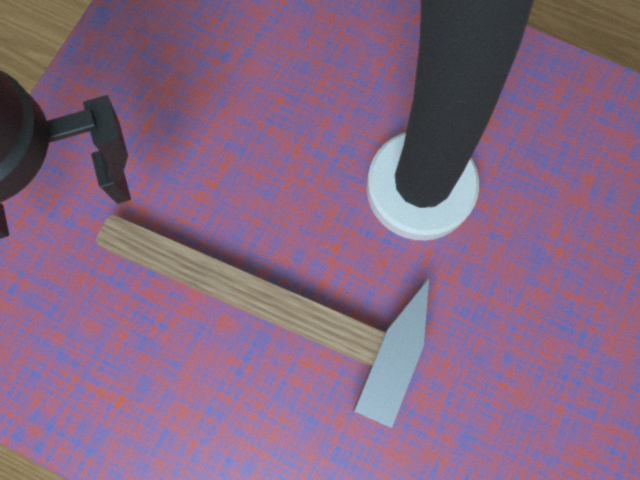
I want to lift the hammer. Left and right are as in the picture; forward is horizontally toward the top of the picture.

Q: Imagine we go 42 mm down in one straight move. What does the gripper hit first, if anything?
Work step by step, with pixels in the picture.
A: Path of the gripper's tip: (60, 204) to (81, 220)
Height above the table: 70 mm to 28 mm
Nothing is in the way.
Answer: Nothing
